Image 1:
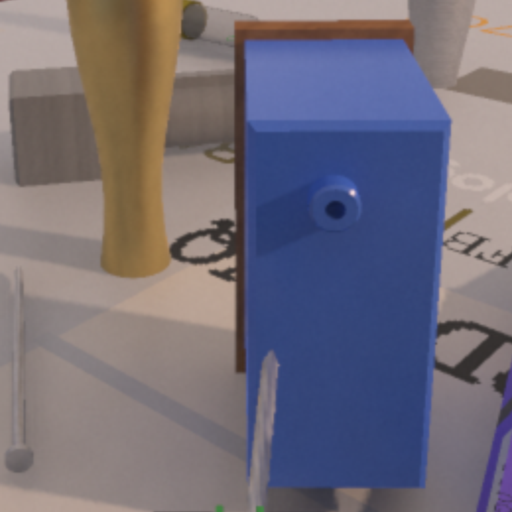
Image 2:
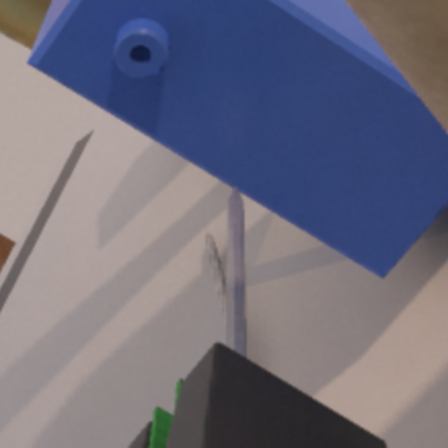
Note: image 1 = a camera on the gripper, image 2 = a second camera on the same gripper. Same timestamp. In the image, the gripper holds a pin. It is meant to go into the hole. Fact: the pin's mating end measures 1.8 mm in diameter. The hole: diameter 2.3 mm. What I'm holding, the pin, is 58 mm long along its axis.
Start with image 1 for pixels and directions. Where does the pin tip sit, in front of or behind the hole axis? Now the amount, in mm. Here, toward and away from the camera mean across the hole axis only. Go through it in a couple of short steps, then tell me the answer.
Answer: Image 1: leading end at [271, 350], hole at [335, 210]
Image 2: leading end at [235, 188], hole at [140, 55]
Let g be the gap along the axis, d the offset away from image 1's camera, and s the offset to the right in image 1
s ≈ -9.1 mm
In image 1 it looks 14.1 mm out along the axis: 0.43 g + 0.9 d + 0.09 s = 14.1
In image 2 it looks 12.6 mm across the axis (right is positive): 0.95 d + 0.3 s = 12.6
Solving: g = 0.9 mm, d = 16.1 mm
Answer: Behind, 16.1 mm
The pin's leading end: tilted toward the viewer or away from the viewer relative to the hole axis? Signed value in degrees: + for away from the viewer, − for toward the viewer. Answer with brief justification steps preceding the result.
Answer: Leading end at [271, 350]
20 mm back along its center line: [259, 474]
If it were straight, that would be at [278, 467]
The difference has a component of 6.0 px away from the viewer
At about 8.65 px/mm, that's 6.0 / 8.65 = 0.7 mm
Its rear end leans asin(0.7 / 20) = 2° that way, so its leading end points toward the viewer
Answer: -2
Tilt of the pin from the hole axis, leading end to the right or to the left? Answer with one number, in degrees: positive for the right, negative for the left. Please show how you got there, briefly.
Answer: Leading end at [271, 350]
20 mm back along its center line: [259, 474]
If it were straight, that would be at [278, 467]
The difference has a component of 20.0 px to the left
At about 10.45 px/mm, that's 20.0 / 10.45 = 1.9 mm
Its rear end leans asin(1.9 / 20) = 5° that way, so its leading end points to the right
Answer: 5
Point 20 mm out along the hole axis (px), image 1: [356, 304]
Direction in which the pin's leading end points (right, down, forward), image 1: [0.11, -0.37, 0.92]
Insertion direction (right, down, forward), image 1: [0.02, -0.33, 0.94]
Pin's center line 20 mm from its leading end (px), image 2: [236, 323]
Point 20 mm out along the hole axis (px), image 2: [124, 150]
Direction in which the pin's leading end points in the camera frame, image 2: [0.01, -0.41, 0.91]
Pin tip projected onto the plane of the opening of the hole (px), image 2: [235, 182]
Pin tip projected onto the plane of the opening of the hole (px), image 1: [271, 344]
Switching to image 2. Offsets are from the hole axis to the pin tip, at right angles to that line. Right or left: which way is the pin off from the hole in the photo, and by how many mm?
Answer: Right, 10.9 mm
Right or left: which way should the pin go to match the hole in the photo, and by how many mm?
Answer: Left, 10.9 mm
